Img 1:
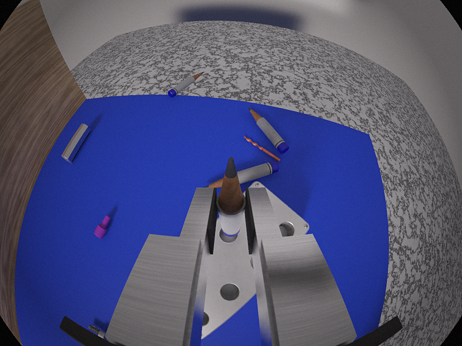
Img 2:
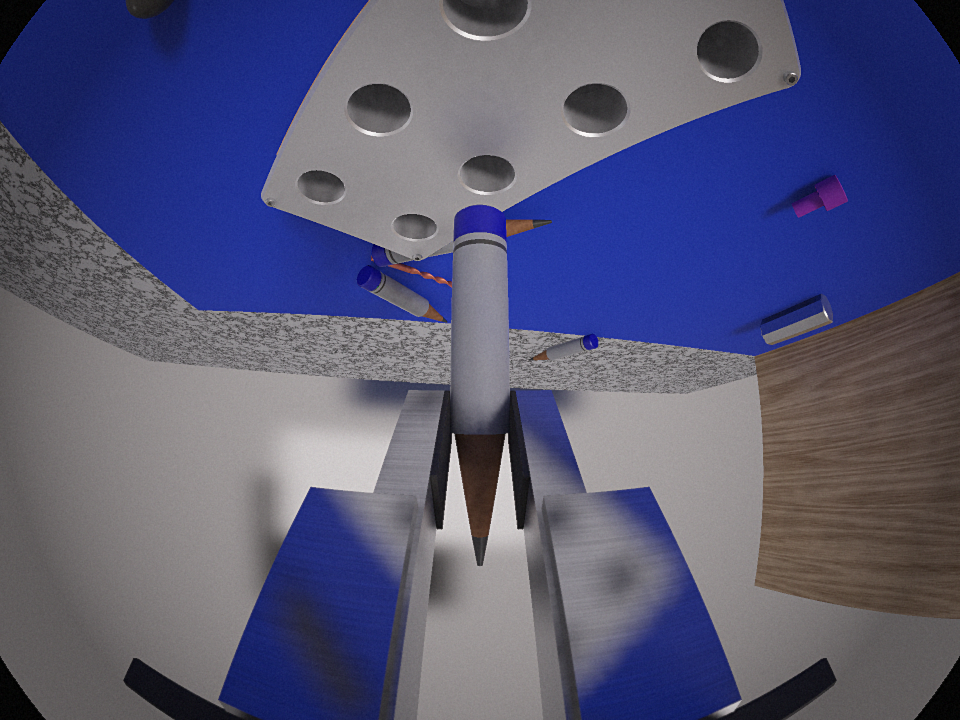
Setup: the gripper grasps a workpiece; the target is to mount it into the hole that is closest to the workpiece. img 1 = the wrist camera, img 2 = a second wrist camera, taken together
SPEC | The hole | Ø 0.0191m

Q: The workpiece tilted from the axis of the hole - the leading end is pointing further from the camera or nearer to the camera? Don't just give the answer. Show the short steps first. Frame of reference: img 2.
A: If it were straight, the workpiece would be seen about 52° from end-on
It's seen about 57° from end-on
Its rear end leans 57 - 52 = 5° further from the camera, so its leading end points nearer to the camera
Answer: Nearer

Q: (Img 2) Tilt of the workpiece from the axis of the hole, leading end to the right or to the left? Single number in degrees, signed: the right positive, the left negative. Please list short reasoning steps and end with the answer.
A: Leading end at (480, 217)
50 mm back along its center line: (480, 367)
If it were straight, that would be at (476, 364)
The difference has a component of 3.4 px to the right
At about 3.55 px/mm, that's 3.4 / 3.55 = 1.0 mm
Its rear end leans asin(1.0 / 50) = 1° that way, so its leading end points to the left
Answer: -1

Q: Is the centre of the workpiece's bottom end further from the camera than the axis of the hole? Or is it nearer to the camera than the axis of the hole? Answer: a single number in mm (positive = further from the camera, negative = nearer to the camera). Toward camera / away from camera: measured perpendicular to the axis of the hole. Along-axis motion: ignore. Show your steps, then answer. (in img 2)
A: Leading end at (480, 217), hole at (487, 176)
Gap along the axis ≈ 16.2 mm
Pushed straight in, it lands at (480, 182)
Its miss has a component of 6.4 px further from the camera
Scale that way ≈ 1.9 px/mm
Offset = 6.4 / 1.9 = 3.4 mm
Answer: 3.4
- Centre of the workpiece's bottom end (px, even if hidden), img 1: (230, 228)
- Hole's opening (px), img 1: (228, 233)
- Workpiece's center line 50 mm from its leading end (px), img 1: (230, 211)
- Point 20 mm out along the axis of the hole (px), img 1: (228, 231)
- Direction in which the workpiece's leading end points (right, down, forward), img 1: [0.00, 0.53, 0.85]
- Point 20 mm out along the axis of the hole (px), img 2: (486, 220)
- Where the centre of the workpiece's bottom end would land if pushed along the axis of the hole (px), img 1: (230, 230)

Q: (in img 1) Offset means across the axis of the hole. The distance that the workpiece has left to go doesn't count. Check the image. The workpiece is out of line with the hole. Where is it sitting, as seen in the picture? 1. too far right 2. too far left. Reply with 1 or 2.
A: 1

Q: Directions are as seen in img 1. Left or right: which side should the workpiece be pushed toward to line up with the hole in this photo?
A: left
